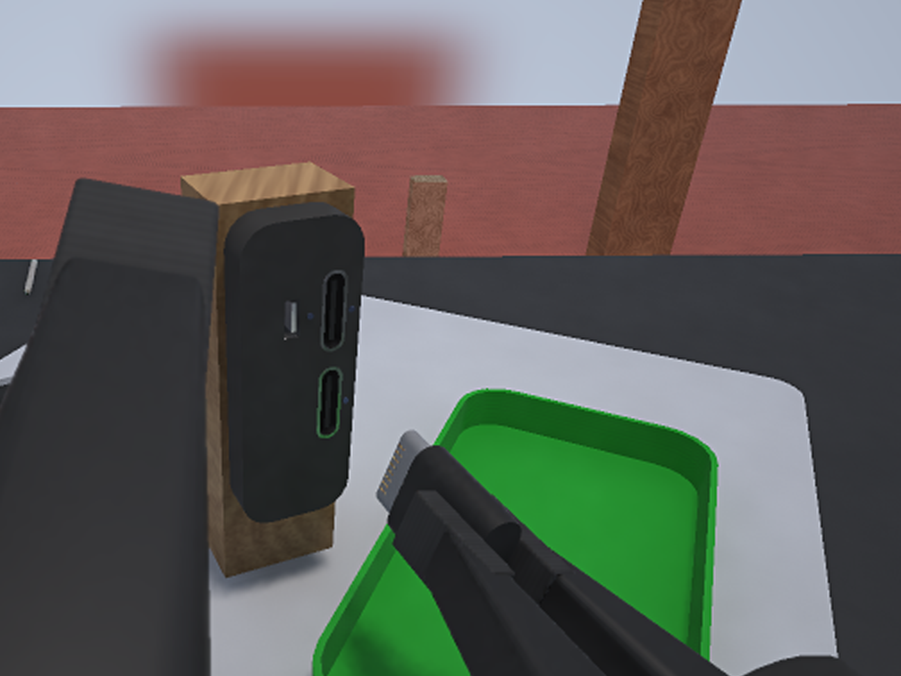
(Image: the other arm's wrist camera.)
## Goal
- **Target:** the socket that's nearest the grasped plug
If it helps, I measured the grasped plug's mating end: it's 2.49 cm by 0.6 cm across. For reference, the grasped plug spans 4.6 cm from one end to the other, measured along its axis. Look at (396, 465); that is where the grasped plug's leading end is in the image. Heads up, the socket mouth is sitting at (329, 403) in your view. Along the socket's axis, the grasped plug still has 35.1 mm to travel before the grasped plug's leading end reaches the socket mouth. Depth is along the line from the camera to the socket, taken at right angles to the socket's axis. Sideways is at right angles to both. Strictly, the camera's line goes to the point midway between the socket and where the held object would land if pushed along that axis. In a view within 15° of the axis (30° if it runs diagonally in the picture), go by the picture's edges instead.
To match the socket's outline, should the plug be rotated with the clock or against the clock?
against
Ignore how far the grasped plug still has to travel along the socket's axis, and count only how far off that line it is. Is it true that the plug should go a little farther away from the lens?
No
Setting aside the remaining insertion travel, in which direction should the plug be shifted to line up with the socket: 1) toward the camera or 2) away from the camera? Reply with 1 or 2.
1
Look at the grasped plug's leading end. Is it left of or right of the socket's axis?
Right
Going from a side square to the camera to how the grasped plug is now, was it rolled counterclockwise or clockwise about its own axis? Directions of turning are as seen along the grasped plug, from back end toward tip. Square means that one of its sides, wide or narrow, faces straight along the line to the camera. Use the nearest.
Counterclockwise
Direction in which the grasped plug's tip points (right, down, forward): [-0.35, -0.49, 0.80]
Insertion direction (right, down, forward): [-0.38, -0.48, 0.79]
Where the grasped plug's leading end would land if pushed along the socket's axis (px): (341, 407)
